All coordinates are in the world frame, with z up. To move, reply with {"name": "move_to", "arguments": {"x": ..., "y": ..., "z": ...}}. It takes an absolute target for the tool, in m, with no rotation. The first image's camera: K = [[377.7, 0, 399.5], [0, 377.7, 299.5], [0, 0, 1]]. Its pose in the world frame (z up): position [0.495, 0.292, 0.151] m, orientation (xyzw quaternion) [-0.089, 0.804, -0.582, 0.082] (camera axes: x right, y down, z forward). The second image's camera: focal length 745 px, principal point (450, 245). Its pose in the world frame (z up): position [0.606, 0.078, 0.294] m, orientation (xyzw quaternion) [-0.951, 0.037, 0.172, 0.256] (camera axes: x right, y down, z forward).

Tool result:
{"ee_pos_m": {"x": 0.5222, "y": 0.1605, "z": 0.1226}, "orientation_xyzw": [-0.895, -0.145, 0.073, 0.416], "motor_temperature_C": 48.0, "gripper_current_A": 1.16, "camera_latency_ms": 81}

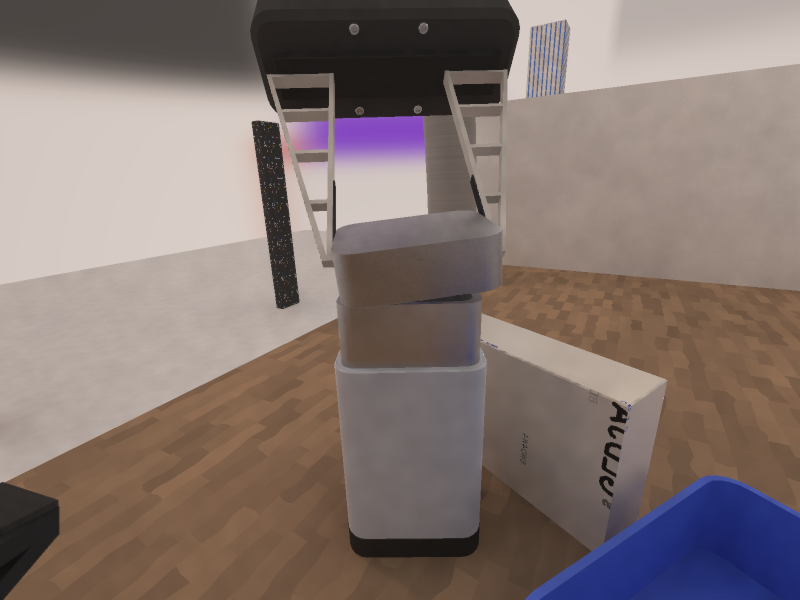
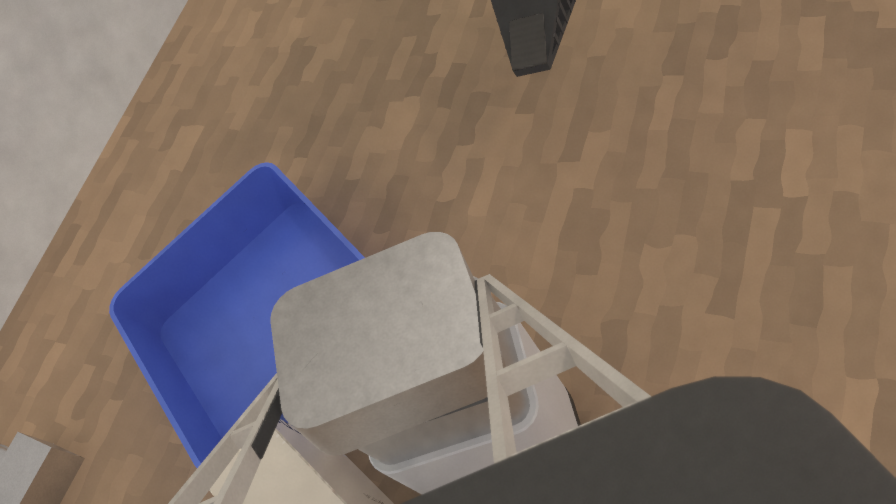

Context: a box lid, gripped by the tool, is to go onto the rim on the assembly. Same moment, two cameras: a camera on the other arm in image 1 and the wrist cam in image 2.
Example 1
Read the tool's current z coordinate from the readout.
0.1226 m
